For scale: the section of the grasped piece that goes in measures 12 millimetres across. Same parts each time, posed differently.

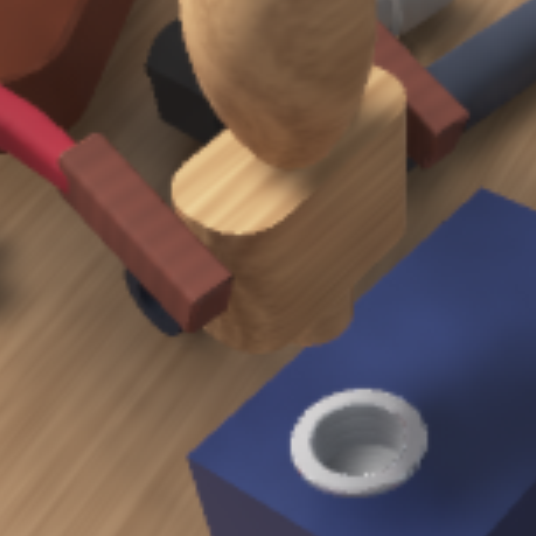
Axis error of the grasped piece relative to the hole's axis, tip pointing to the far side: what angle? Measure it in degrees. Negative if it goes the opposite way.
5
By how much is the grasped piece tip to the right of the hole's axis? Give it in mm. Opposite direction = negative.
-4.1
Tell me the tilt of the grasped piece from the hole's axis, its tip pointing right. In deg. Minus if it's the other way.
-3
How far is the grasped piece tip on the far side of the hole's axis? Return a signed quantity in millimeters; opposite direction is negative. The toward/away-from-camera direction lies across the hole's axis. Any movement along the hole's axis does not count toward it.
6.2
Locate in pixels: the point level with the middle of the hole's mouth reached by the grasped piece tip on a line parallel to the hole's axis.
(325, 410)
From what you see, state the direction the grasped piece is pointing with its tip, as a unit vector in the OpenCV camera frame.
[0.01, 0.55, 0.84]

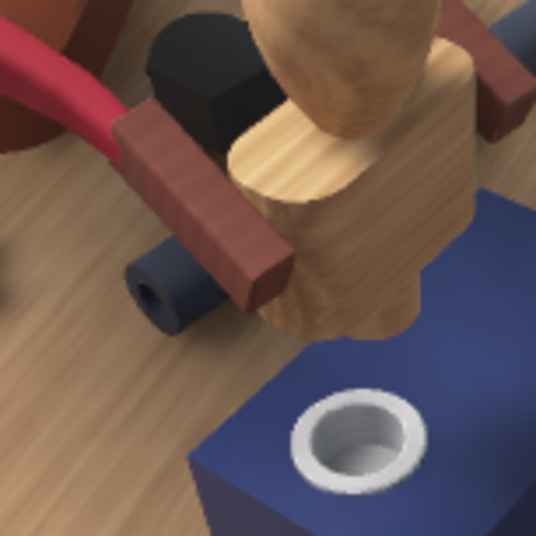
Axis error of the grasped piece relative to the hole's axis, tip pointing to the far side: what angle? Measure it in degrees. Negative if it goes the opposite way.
1
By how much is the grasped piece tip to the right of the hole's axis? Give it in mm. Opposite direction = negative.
4.1
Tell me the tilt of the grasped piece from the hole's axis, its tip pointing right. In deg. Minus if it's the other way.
0
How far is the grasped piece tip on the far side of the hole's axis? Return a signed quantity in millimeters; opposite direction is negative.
-1.0
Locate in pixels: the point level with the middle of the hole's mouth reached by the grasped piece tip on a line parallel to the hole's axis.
(387, 439)
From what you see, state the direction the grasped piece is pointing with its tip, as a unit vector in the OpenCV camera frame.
[0.05, 0.61, 0.79]

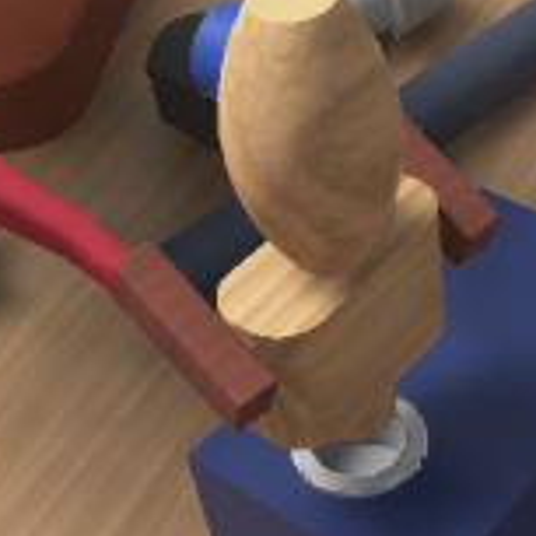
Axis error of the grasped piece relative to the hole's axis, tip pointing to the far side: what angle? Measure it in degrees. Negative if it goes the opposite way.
0
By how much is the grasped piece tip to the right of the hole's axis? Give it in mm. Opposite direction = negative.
-0.1
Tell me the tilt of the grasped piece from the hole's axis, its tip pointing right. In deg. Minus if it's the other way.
1
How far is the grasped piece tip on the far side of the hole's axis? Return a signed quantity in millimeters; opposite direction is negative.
-0.2
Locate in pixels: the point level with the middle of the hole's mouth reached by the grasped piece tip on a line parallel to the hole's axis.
(358, 439)
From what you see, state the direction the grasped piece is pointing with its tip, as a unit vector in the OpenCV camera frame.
[0.07, 0.61, 0.79]

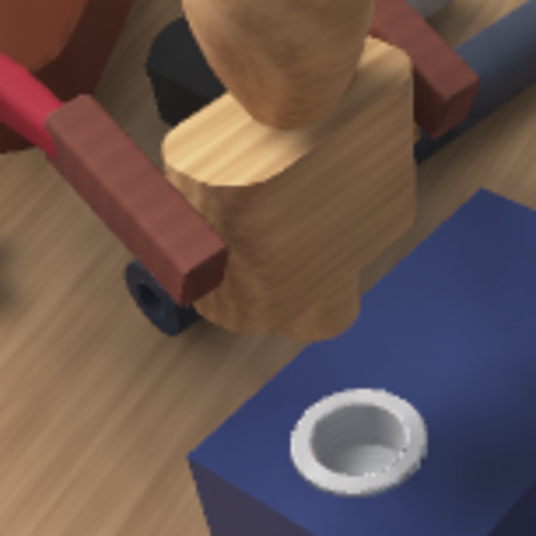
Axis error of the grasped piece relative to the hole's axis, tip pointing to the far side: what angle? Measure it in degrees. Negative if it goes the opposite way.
-2
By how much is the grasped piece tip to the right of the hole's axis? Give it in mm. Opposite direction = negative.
-3.5
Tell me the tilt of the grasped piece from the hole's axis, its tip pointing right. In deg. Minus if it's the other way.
-2
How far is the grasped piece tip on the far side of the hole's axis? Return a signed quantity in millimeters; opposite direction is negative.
-0.5
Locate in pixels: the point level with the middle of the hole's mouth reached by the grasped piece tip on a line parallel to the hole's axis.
(334, 443)
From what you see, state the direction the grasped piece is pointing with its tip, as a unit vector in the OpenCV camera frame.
[0.03, 0.65, 0.76]

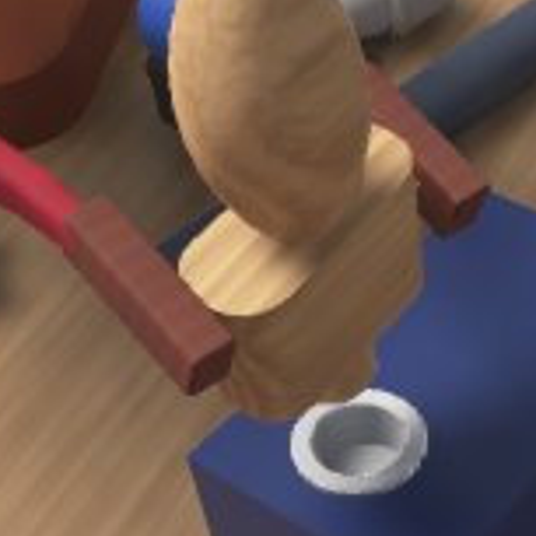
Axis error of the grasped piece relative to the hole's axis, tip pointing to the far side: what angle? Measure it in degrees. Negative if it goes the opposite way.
6
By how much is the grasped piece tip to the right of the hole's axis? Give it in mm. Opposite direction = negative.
-2.3
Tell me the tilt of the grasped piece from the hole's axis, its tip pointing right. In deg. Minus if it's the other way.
2
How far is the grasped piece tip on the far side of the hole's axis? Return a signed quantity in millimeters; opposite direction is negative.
-0.4
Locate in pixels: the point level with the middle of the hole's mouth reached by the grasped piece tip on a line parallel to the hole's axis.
(342, 442)
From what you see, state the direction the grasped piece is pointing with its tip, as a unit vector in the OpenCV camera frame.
[0.09, 0.53, 0.85]

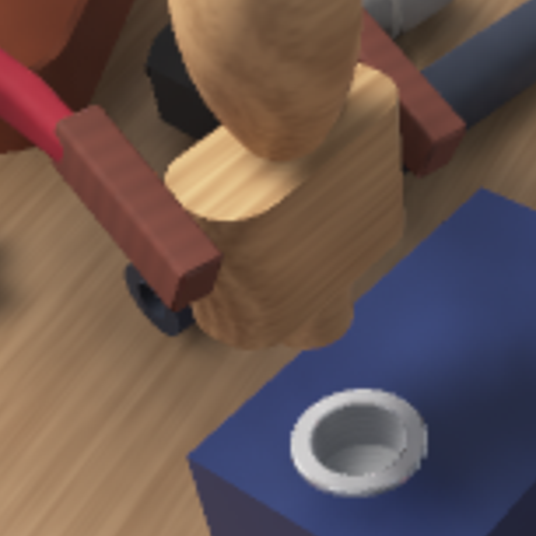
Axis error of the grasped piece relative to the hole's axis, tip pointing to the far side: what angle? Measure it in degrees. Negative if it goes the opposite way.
1
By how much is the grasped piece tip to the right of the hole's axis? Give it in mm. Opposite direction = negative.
-4.3
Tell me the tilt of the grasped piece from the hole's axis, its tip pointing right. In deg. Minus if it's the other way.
-1
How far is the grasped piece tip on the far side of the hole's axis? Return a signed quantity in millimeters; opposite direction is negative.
5.8
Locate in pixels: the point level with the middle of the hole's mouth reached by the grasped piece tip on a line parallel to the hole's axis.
(324, 412)
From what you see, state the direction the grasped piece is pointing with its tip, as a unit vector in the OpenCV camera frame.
[0.04, 0.61, 0.79]

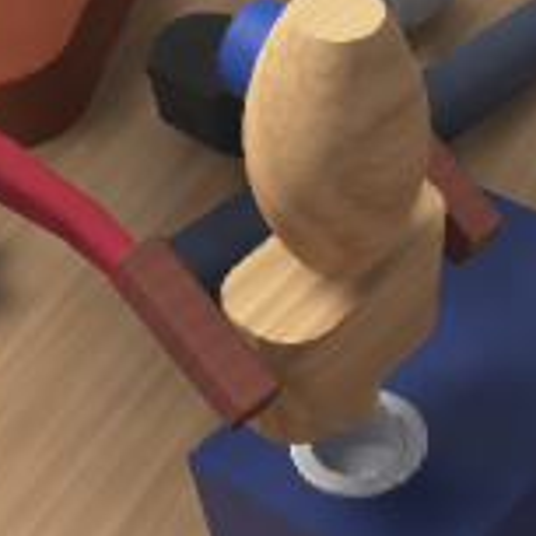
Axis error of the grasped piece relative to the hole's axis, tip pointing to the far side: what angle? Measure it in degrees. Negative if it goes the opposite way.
6
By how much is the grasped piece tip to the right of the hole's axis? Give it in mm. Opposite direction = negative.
-2.2
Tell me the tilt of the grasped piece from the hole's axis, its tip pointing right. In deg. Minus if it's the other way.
-5
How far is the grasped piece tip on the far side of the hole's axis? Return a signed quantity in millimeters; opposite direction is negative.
1.2
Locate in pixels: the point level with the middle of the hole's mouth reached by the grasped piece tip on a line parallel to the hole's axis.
(342, 433)
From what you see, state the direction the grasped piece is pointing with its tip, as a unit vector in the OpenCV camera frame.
[-0.04, 0.54, 0.84]
